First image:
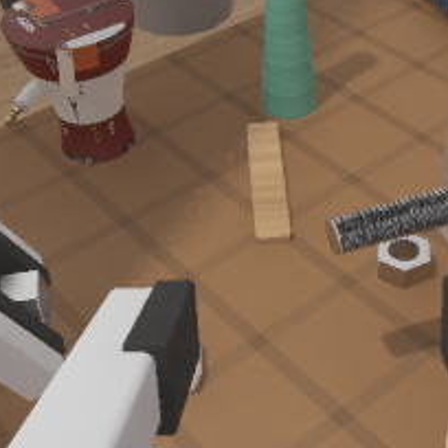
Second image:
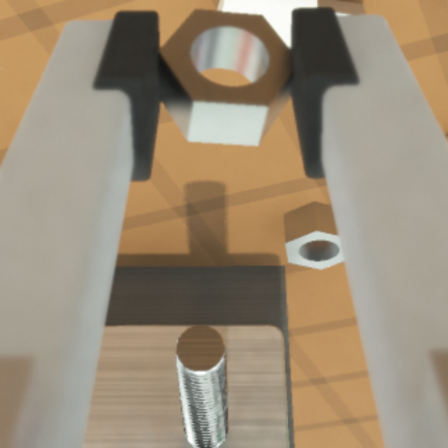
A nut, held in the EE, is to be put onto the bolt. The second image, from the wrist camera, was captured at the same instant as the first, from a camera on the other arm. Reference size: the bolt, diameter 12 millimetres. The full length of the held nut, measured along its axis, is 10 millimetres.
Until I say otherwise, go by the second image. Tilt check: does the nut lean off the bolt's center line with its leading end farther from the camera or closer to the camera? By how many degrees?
farther, 1.2°
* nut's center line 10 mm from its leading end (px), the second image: (229, 56)
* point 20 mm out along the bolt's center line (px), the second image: (197, 306)

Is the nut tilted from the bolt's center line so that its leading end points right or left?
left

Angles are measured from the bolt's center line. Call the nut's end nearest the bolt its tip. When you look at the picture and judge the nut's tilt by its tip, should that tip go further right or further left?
The tip should go further right.
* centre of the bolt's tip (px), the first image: (332, 237)
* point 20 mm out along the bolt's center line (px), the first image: (268, 254)
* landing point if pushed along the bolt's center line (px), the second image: (227, 332)
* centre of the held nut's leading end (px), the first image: (46, 307)
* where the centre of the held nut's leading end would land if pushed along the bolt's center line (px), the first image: (324, 233)
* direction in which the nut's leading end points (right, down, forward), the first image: [0.98, -0.16, 0.14]
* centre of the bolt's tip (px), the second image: (200, 348)
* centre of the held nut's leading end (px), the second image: (221, 96)

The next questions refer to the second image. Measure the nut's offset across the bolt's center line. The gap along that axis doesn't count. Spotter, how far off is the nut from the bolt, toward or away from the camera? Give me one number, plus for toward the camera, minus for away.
-3 mm

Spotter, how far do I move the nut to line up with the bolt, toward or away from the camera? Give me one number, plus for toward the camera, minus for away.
+3 mm
